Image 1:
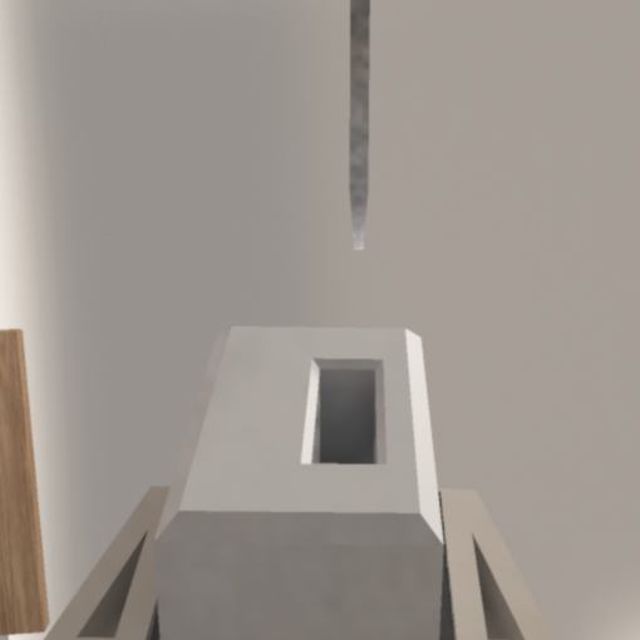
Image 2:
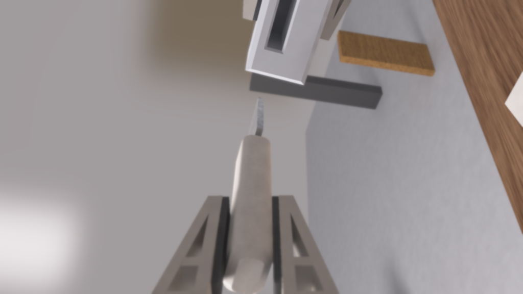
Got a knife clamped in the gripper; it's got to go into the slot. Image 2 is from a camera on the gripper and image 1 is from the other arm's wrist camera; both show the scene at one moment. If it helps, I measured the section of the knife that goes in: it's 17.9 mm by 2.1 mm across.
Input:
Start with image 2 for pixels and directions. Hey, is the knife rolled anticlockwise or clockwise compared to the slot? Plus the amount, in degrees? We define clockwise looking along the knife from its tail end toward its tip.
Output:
0°
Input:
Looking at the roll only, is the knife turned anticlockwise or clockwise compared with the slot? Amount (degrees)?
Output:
0°
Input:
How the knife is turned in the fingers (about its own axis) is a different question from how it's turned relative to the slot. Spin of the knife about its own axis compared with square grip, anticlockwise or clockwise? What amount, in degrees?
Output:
clockwise, 15°
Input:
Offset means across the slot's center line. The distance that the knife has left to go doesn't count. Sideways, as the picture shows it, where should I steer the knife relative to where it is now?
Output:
Further right
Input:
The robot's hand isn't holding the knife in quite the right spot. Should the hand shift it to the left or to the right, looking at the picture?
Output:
It should shift it to the right.
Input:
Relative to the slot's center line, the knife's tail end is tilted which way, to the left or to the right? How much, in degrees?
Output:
right, 1°
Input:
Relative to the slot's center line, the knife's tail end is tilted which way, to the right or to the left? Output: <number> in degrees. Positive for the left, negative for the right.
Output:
-1
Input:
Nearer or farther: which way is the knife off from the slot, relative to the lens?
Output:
Farther
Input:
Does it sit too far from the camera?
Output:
Yes.
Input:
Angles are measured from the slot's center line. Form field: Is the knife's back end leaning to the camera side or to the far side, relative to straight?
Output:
The back end leans 4° to the camera side.
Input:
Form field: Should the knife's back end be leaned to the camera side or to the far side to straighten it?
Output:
The back end should be leaned 4° to the far side.
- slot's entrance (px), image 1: (346, 406)
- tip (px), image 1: (358, 229)
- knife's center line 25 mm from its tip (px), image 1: (359, 22)
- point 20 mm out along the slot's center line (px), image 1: (347, 210)
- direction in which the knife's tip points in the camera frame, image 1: [-0.02, 0.88, 0.47]
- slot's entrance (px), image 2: (282, 21)
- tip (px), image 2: (255, 112)
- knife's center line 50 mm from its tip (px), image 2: (252, 181)
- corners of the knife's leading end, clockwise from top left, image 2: (258, 97), (260, 97), (252, 127), (250, 126)
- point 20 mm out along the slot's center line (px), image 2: (282, 40)
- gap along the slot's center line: 7.4 mm
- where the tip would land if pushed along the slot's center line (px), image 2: (256, 103)
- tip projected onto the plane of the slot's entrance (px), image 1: (357, 286)
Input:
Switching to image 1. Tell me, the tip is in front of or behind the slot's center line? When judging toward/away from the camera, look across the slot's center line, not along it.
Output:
behind
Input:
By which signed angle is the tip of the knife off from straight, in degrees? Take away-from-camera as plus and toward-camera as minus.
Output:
+4°
